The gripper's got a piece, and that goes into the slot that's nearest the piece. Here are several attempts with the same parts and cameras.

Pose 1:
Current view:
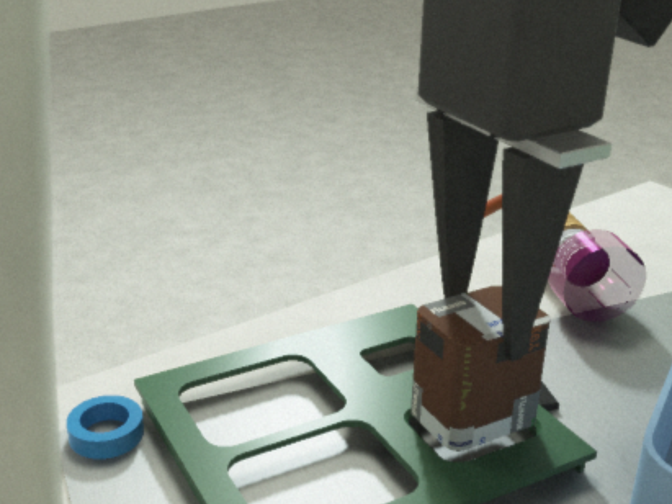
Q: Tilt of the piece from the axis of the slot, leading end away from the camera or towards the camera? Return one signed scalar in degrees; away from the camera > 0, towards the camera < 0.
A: 0

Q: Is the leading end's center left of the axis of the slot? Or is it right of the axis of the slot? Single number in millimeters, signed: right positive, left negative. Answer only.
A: 0.0
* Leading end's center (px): (472, 415)
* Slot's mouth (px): (472, 421)
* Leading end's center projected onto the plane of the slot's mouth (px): (472, 421)

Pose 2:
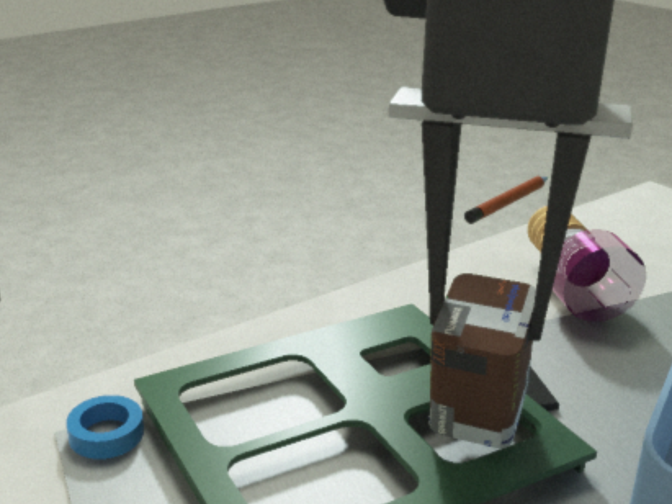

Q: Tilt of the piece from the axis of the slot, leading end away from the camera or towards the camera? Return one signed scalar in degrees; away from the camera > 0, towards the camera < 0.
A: +10

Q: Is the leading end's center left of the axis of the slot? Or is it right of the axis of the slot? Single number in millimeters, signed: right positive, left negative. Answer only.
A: +2.7
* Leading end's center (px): (479, 403)
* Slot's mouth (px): (472, 421)
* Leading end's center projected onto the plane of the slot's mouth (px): (478, 418)

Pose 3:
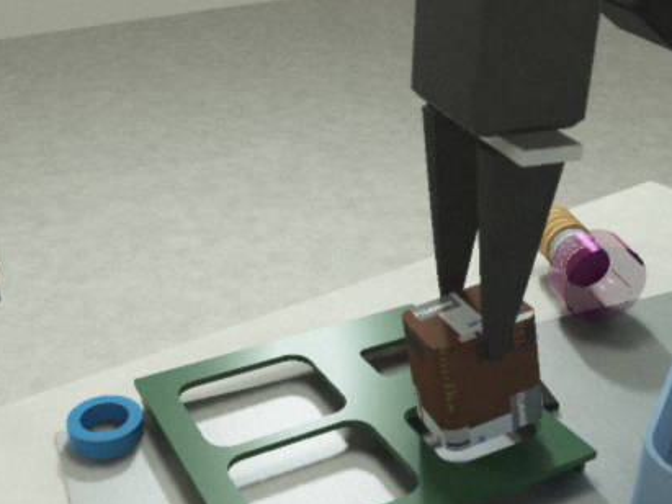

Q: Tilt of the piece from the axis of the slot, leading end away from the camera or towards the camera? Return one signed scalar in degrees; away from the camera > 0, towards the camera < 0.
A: +4

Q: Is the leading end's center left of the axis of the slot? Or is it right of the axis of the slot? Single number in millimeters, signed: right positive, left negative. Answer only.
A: +2.9
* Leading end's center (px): (479, 413)
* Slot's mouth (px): (472, 421)
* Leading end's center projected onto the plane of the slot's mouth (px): (478, 423)

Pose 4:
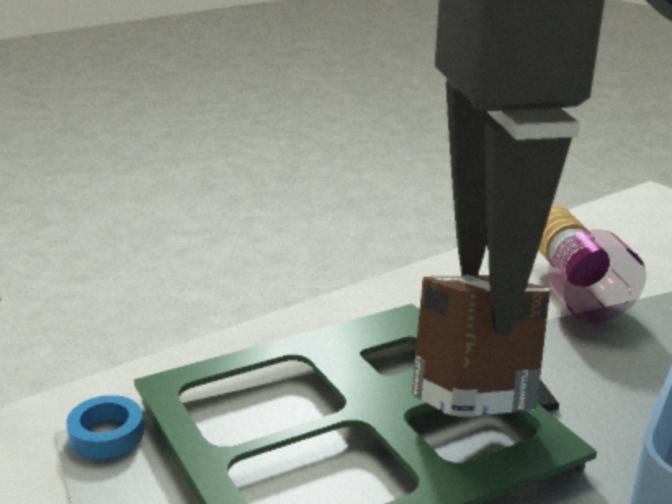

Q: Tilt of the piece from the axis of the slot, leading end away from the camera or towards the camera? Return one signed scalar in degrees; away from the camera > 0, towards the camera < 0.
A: -19

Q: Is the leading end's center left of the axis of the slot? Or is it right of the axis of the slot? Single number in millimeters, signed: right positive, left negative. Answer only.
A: -0.2
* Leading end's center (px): (473, 400)
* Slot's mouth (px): (472, 421)
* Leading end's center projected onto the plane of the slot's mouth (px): (471, 420)
